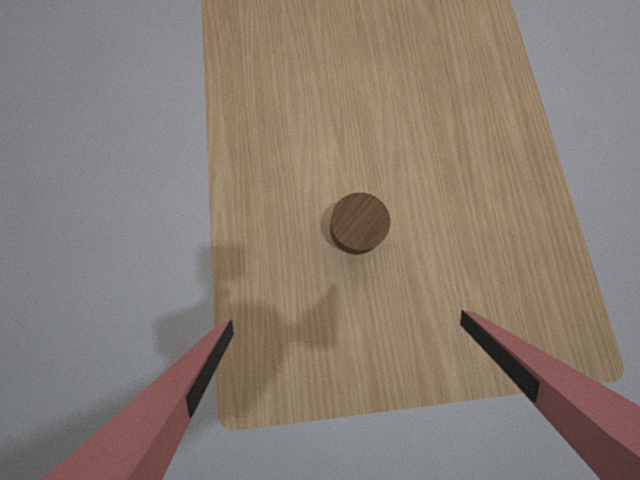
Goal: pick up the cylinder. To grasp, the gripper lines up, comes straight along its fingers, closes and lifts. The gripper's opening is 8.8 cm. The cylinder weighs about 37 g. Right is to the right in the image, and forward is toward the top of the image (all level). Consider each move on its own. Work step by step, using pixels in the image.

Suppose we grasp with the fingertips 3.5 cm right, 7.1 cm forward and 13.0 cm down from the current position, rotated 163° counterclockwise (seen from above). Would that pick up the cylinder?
Open fingertips: (323, 214) and (418, 238)
Their height above the table: 1.7 cm
Way in: clear.
The fingers overlap it by 1.6 cm from their tips.
Width at the pads: 5.0 cm
Once gripped, the pads press on it head-on.
Weight: about 37 g
Center of mass: (358, 224)
The pads can hold that.
Answer: Yes

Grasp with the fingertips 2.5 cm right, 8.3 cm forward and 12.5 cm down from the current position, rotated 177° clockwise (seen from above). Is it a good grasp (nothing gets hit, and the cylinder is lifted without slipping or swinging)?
Open fingertips: (310, 215) and (408, 206)
Their height above the table: 2.3 cm
Way in: clear.
The fingers overlap it by 1.0 cm from their tips.
Width at the pads: 4.8 cm
Once gripped, the pads press on it about 20° from head-on.
Weight: about 37 g
Center of mass: (358, 224)
The pads can hold that.
Answer: Yes.

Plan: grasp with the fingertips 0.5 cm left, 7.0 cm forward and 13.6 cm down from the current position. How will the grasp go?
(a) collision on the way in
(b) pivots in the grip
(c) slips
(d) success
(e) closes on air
Open fingertips: (277, 230) and (373, 226)
Their height above the table: 1.2 cm
Way in: a finger hits the cylinder at (379, 235).
Answer: a

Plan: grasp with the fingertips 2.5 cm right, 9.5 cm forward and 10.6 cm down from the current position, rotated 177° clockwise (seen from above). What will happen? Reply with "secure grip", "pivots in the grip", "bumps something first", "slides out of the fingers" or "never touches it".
Open fingertips: (309, 195) and (414, 185)
Their height above the table: 4.2 cm
Way in: clear.
Between the pads: nothing. They close 1.1 cm short of it.
Answer: never touches it

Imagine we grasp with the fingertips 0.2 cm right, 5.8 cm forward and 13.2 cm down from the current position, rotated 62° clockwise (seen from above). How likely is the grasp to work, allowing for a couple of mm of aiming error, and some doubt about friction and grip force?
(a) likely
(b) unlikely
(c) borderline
Open fingertips: (309, 199) and (360, 282)
Their height above the table: 1.6 cm
Way in: clear.
The fingers overlap it by 0.5 cm from their tips.
They meet a corner or a slope.
That's too steep for friction to hold.
Answer: b
